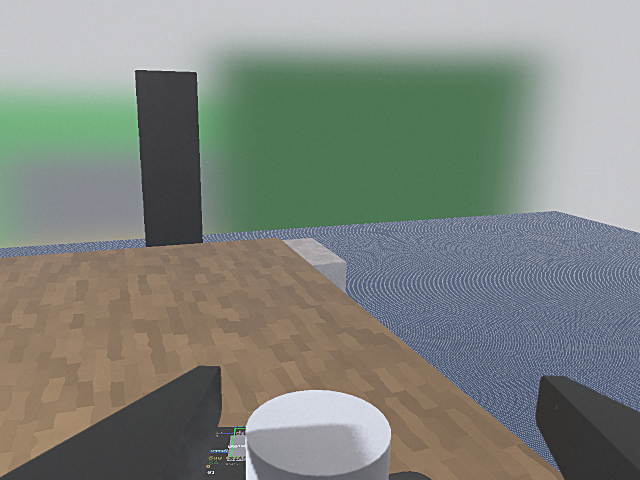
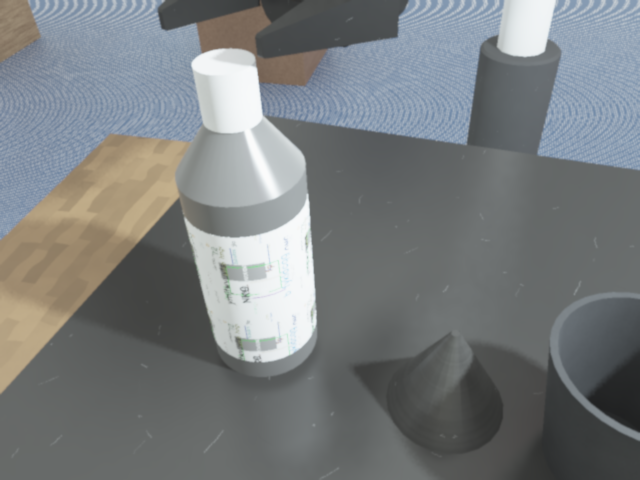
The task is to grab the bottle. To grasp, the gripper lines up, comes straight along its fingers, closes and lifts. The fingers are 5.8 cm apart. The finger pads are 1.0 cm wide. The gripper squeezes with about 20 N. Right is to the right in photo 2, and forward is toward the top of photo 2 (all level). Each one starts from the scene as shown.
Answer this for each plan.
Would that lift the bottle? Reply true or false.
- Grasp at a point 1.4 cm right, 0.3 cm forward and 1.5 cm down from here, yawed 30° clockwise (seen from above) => false
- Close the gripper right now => false
